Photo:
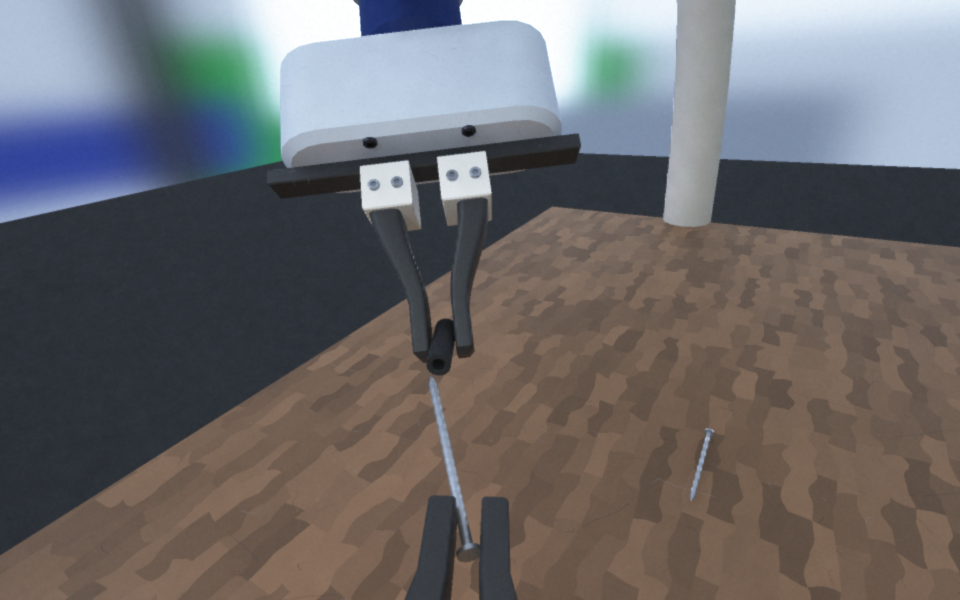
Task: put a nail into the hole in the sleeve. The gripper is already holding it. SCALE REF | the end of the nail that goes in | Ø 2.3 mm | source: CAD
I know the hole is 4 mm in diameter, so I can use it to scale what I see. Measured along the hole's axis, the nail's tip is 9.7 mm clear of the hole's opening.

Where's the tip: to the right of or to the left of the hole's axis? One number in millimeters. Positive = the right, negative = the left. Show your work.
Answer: Tip at (431,376), hole at (438,365)
Gap along the axis ≈ 9.7 mm
Pushed straight in, it lands at (435,358)
Its miss has a component of 4.7 px to the left
Scale that way ≈ 3.29 px/mm
Offset = 4.7 / 3.29 = 1.4 mm
Answer: -1.4
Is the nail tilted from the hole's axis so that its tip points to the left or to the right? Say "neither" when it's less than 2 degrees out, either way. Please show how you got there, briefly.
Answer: Tip at (431,376)
50 mm back along its center line: (467,544)
If it were straight, that would be at (399,523)
The difference has a component of 73.0 px to the right
At about 5.03 px/mm, that's 73.0 / 5.03 = 14.5 mm
Its back end leans asin(14.5 / 50) = 17° that way, so its tip points to the left
Answer: Left
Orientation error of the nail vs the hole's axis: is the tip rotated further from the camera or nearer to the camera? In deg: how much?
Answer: Nearer, 7 degrees
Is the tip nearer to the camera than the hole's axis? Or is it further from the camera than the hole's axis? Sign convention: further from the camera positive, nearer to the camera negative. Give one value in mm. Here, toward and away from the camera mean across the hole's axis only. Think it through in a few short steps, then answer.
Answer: Tip at (431,376), hole at (438,365)
Gap along the axis ≈ 9.7 mm
Pushed straight in, it lands at (435,358)
Its miss has a component of 6.0 px nearer to the camera
Scale that way ≈ 2.78 px/mm
Offset = 6.0 / 2.78 = 2.2 mm
Answer: -2.2
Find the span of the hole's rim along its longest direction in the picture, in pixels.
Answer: 13 px
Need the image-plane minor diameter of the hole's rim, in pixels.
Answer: 11 px
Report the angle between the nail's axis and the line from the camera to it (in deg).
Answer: 44 degrees
